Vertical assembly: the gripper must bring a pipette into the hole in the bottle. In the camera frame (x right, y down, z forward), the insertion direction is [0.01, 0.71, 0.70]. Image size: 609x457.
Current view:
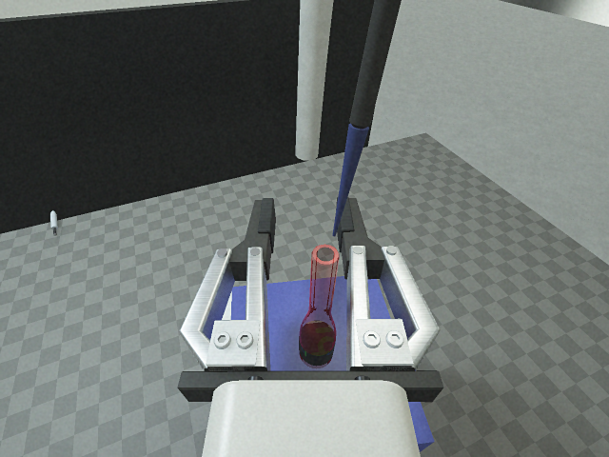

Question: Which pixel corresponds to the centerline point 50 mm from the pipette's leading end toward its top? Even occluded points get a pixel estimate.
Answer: [372, 66]
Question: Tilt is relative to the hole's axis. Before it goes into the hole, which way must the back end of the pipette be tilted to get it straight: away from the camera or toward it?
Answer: The back end must be tilted 9° toward the camera.
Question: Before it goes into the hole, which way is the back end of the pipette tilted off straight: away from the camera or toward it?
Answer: The back end is tilted 9° away from the camera.
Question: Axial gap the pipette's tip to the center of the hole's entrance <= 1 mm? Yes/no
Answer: no
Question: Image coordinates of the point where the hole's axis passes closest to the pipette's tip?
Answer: [327, 233]
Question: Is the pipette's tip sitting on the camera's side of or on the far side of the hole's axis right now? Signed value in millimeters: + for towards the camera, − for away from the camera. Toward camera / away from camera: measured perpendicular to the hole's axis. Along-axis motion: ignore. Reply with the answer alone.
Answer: 0.5
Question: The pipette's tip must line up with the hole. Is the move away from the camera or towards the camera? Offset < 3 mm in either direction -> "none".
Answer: none
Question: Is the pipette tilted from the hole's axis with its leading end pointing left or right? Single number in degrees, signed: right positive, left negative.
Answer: -5
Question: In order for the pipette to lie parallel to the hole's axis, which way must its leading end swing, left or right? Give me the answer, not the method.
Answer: right
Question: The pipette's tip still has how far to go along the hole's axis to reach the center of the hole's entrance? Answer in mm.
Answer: 10.4 mm
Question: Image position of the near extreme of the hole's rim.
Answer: [324, 261]
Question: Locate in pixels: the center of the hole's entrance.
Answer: [325, 254]
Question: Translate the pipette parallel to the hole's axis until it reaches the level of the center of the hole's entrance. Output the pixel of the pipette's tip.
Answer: [331, 255]
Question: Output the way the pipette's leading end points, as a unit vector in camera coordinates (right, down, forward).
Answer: [-0.10, 0.80, 0.59]
